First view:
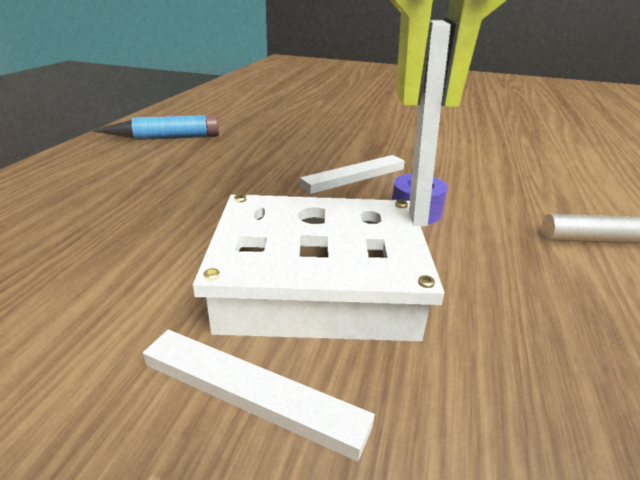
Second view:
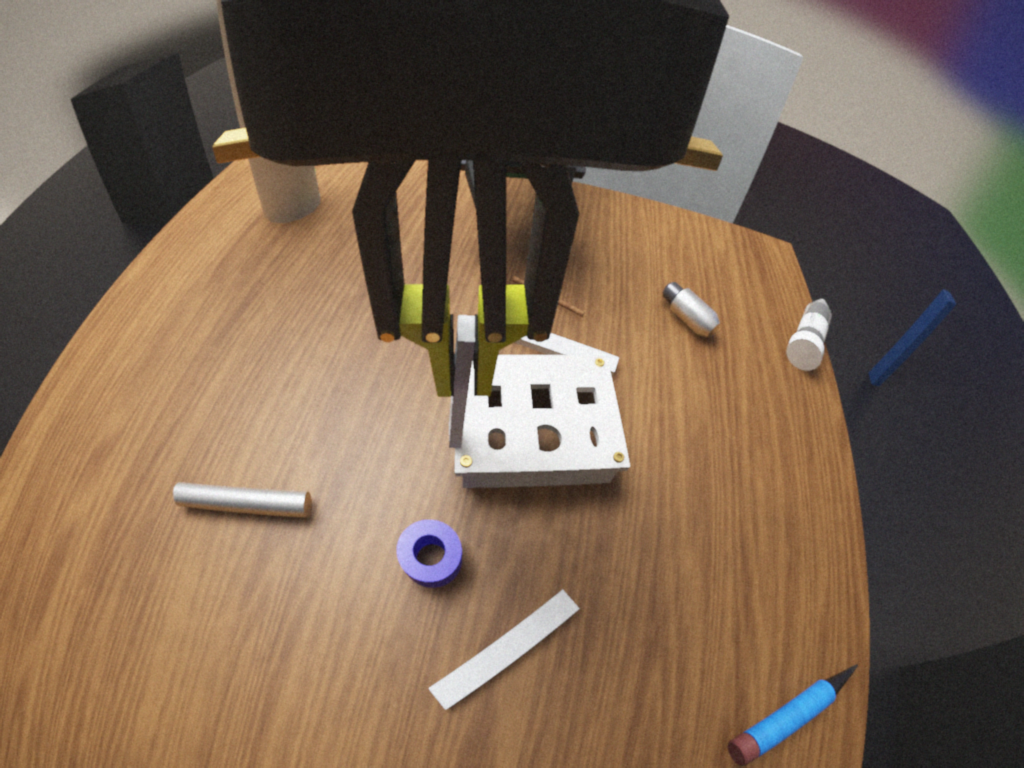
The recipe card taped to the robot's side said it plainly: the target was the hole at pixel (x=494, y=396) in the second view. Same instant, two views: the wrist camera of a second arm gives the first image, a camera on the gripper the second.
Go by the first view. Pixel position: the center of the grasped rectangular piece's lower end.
[417, 219]
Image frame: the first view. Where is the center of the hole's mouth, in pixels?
[376, 248]
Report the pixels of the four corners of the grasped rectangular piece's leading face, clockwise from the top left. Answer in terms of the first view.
[408, 212], [422, 211], [427, 226], [413, 226]
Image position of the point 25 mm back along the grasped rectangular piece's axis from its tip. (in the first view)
[422, 169]
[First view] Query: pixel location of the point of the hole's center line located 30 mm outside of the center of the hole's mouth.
[384, 181]
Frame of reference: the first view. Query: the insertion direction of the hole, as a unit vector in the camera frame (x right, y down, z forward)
[-0.03, 0.85, 0.53]
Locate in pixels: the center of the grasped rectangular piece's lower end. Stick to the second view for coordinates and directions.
[454, 437]
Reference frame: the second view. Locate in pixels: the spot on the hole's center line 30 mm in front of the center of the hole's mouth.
[498, 362]
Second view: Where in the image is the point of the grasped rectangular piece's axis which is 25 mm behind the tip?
[457, 411]
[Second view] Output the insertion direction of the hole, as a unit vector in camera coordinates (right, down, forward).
[-0.09, 0.57, 0.82]
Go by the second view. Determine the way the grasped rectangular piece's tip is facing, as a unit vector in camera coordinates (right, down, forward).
[-0.16, 0.59, 0.79]
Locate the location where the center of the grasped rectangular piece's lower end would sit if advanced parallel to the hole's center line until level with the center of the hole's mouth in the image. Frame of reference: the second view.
[455, 437]
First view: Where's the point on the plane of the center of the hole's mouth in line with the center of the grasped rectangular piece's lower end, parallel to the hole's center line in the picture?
[417, 220]
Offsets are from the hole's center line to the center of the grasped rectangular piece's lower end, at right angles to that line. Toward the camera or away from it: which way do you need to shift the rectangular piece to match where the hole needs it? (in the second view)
Away
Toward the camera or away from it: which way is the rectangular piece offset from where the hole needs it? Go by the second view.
Toward
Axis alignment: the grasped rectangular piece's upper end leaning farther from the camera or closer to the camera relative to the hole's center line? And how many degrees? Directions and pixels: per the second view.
1° farther
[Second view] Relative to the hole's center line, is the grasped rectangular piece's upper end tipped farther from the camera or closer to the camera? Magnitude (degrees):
1° farther
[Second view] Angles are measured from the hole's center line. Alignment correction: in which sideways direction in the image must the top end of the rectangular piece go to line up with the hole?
Left
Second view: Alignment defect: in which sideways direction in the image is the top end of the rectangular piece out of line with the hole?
Right
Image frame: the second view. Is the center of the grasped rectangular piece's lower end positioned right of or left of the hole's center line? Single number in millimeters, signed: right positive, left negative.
-20
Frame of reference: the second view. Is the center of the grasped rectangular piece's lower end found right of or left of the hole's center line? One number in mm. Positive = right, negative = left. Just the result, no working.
-20
